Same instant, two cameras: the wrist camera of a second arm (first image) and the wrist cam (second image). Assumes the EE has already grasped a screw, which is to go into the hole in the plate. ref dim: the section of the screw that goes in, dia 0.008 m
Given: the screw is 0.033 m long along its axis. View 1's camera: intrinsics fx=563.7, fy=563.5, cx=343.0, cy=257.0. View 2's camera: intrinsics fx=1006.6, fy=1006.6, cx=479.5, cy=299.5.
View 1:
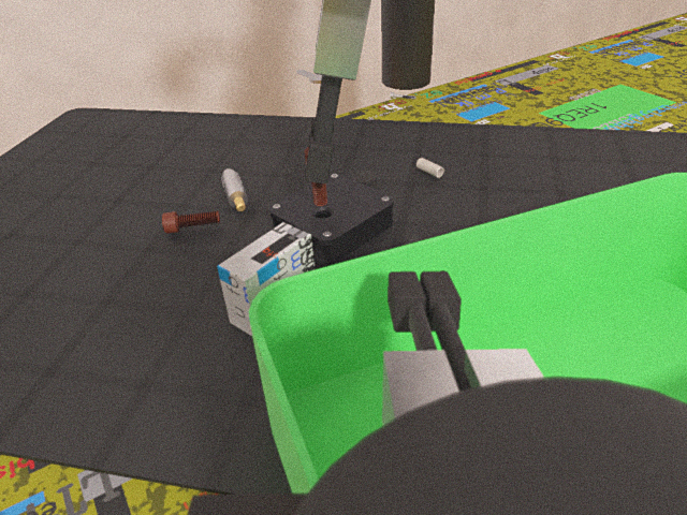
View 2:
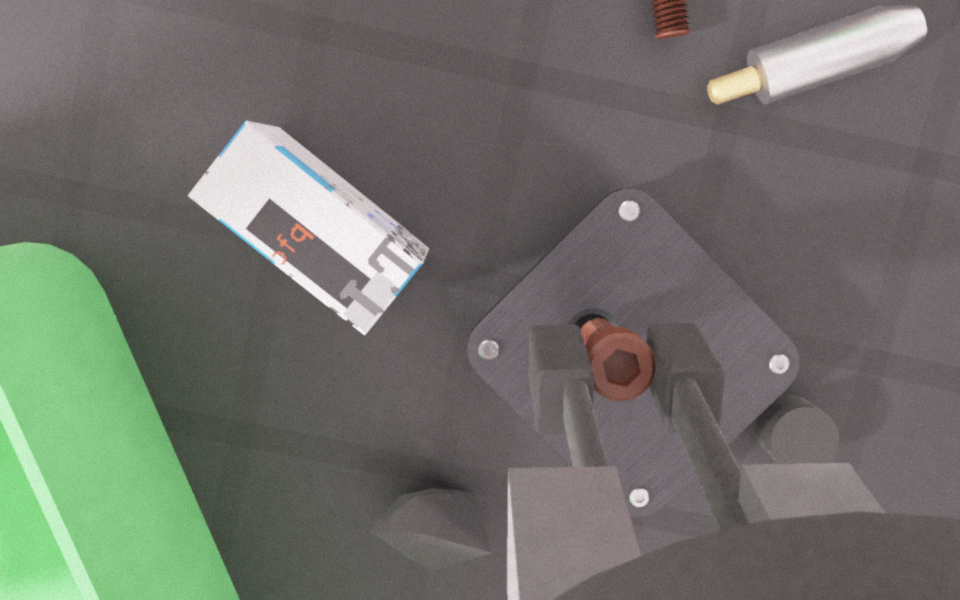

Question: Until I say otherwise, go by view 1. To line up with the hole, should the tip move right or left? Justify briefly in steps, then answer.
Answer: Tip at (320, 202), hole at (323, 212)
Gap along the axis ≈ 6.6 mm
Pushed straight in, it lands at (321, 212)
Its miss has a component of 1.6 px left
Scale that way ≈ 1.76 px/mm
Offset = 1.6 / 1.76 = 0.9 mm
=> Right

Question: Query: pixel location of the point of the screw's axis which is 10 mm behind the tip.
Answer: (319, 187)

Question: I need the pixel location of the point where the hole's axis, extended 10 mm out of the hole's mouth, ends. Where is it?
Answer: (321, 197)

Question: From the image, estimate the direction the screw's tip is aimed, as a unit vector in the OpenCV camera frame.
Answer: [0.05, 0.80, 0.60]

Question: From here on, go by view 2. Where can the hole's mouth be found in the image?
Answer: (593, 335)

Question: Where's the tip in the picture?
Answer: (597, 336)

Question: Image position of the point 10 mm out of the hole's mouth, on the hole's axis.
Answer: (599, 343)

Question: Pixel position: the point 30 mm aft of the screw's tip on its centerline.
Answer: (619, 364)

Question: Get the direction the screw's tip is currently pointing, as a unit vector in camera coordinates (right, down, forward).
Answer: [-0.01, -0.13, 0.99]

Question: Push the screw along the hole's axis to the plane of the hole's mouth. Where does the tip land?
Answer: (593, 331)
